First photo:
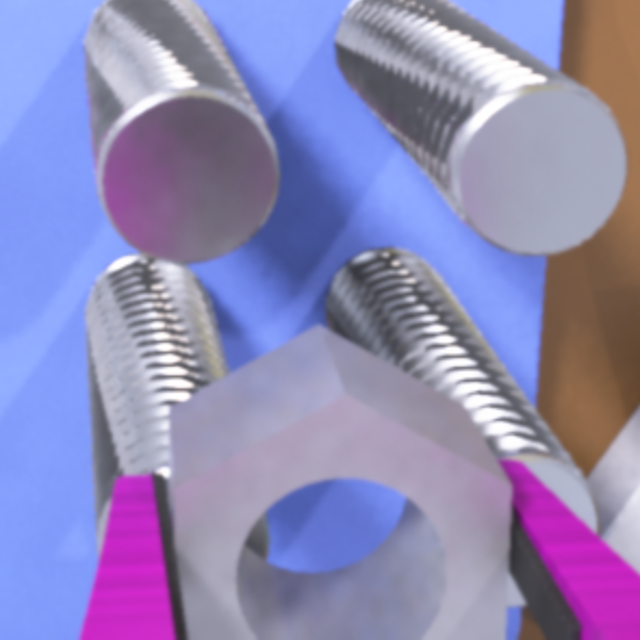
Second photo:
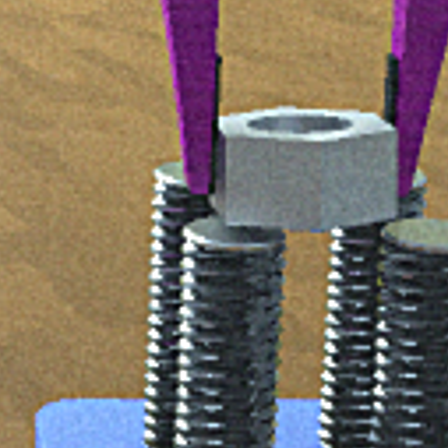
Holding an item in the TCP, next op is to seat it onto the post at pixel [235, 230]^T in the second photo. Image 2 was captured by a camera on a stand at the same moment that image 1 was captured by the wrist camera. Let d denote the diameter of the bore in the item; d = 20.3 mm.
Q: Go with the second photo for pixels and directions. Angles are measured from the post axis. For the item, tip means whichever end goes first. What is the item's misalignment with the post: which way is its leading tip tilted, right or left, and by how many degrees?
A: Right, 3 degrees

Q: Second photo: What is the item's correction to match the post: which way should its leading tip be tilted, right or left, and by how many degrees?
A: Left, 3 degrees

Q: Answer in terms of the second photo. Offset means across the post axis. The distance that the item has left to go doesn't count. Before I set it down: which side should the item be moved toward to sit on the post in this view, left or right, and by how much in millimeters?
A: Left, 12.2 millimeters

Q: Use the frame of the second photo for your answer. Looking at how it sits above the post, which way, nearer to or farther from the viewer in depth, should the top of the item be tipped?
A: Toward the viewer

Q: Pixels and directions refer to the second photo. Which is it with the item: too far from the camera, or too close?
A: Too far from the camera, 10.5 mm.

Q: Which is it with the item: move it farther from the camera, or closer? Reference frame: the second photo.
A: Move it closer to the camera, 10.5 mm.

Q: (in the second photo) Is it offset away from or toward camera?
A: Away
